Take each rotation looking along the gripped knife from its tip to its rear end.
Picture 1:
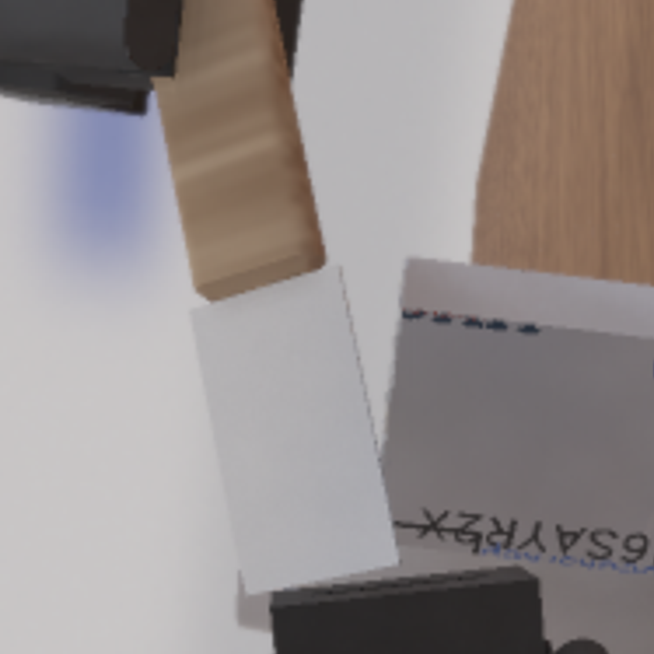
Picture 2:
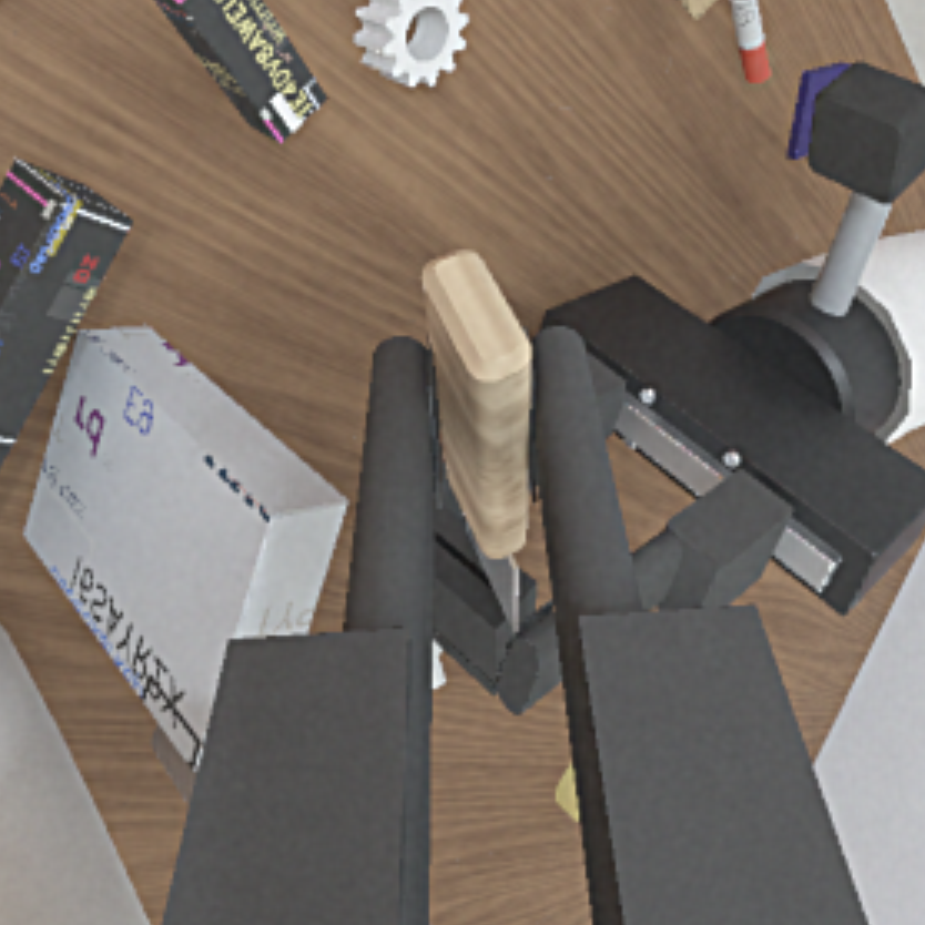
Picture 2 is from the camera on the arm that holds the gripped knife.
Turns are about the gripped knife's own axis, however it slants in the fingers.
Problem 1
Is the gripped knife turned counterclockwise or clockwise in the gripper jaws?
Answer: clockwise
